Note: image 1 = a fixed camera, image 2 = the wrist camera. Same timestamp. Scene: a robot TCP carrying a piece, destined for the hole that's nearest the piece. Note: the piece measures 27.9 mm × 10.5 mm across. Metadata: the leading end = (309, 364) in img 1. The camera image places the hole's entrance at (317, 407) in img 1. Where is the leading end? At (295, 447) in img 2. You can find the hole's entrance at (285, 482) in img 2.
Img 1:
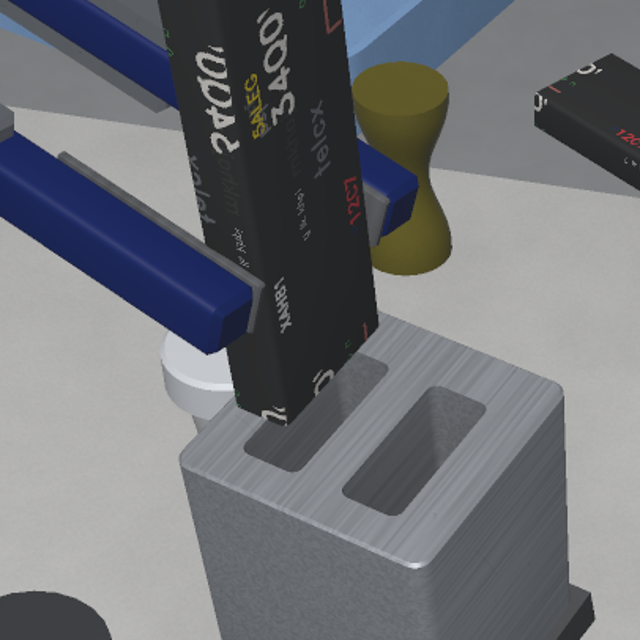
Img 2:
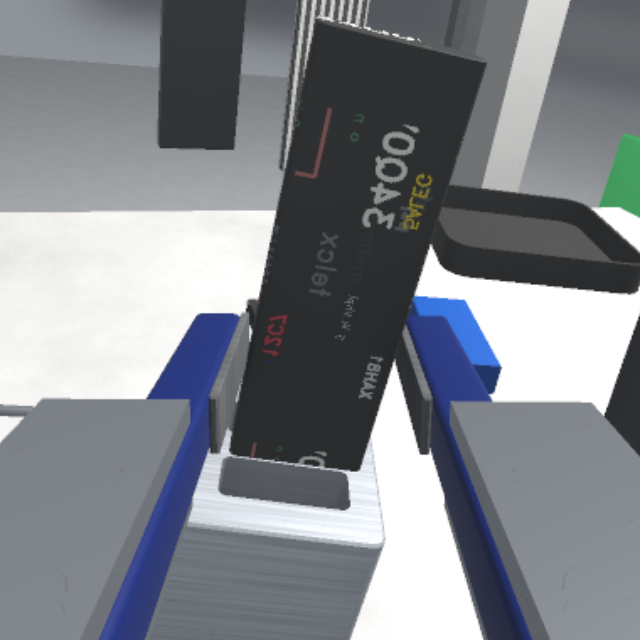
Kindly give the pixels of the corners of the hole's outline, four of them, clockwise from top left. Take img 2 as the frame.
(222, 455), (347, 472), (350, 511), (216, 494)

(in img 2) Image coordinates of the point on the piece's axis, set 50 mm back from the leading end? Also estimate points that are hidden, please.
(349, 237)

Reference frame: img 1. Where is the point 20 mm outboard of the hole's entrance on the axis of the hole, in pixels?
(303, 321)

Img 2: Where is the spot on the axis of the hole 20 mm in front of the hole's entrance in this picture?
(304, 411)

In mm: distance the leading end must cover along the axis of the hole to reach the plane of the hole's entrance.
10.4 mm

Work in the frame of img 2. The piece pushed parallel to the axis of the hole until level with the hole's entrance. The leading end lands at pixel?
(286, 483)

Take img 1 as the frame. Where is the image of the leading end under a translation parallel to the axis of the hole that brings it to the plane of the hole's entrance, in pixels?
(316, 408)

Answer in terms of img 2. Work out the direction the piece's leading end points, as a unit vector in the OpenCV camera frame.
[-0.23, 0.89, 0.39]

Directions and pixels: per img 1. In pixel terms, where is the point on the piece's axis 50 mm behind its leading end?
(271, 121)

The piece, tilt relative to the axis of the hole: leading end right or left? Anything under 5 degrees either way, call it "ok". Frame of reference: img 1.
ok

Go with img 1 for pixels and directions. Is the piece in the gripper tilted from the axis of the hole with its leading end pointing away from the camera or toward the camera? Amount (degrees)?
0.0 degrees

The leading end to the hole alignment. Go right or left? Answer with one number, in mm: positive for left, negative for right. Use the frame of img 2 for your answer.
+0.2

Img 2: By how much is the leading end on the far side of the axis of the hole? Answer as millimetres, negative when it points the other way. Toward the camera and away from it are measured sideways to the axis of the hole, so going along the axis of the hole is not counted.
-0.1

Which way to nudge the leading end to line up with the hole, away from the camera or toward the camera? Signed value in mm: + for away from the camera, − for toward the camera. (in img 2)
+0.1
